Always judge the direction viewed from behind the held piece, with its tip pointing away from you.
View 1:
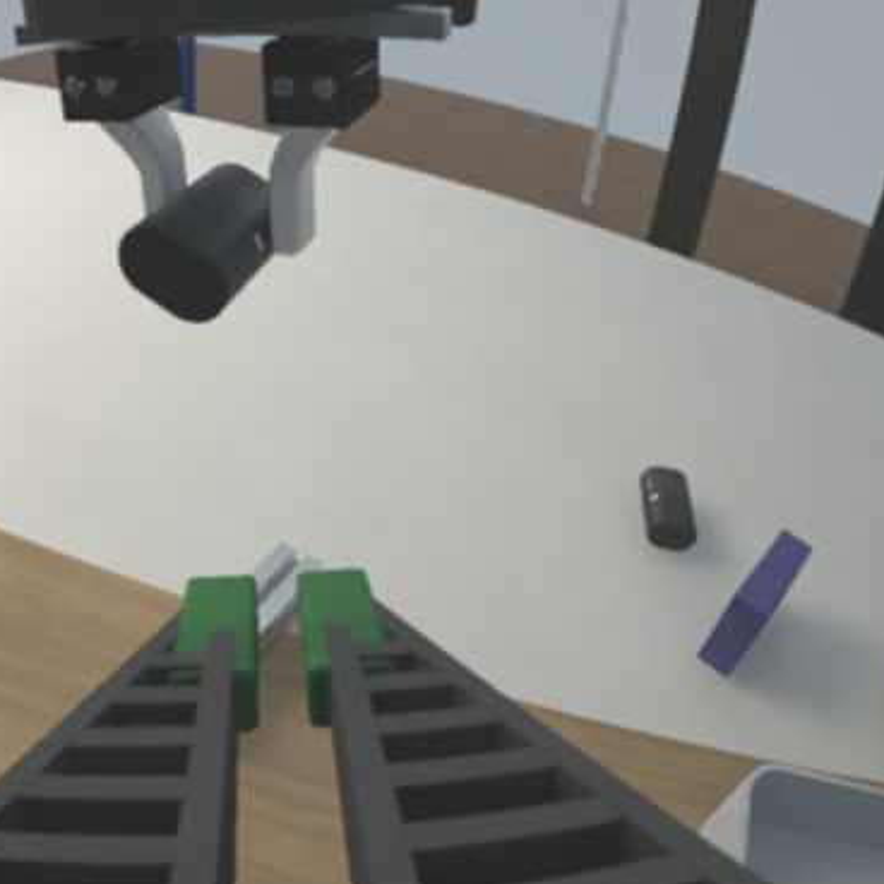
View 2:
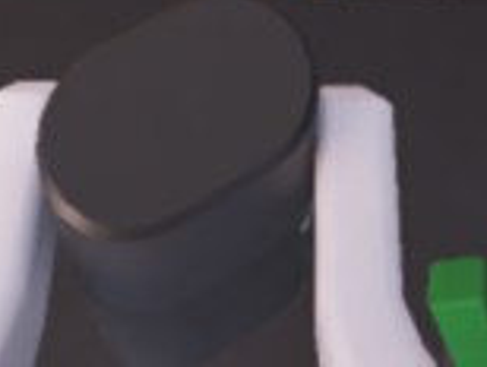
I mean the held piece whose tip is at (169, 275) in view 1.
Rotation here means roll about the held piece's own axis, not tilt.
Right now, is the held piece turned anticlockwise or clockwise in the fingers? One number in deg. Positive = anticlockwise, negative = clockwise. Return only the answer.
31

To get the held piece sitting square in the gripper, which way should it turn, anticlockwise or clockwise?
Clockwise

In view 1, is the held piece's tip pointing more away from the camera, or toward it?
Toward
